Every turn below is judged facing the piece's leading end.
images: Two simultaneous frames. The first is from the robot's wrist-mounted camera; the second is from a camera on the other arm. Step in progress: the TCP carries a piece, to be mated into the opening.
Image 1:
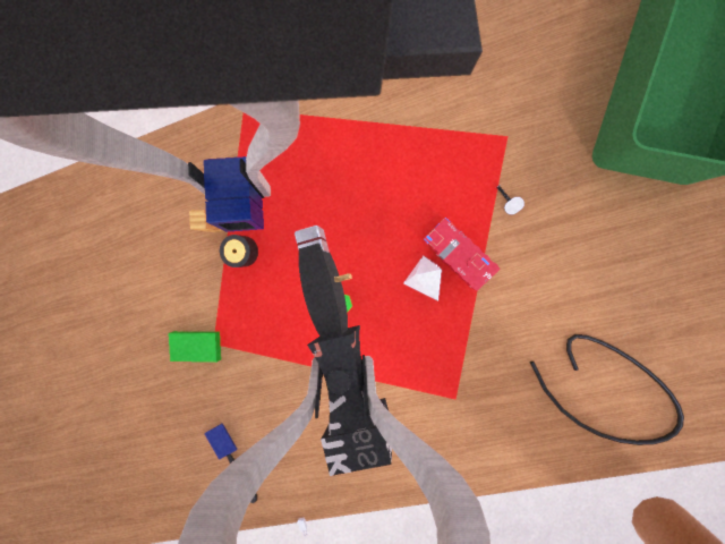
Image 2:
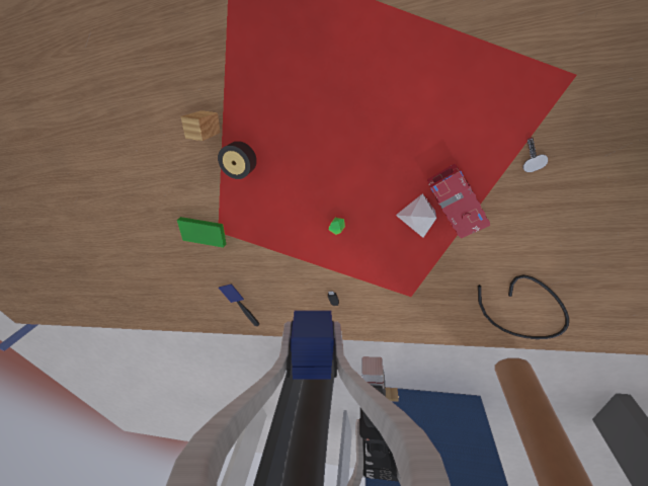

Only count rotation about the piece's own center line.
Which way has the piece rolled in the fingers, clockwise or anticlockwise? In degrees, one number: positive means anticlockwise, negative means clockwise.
-11
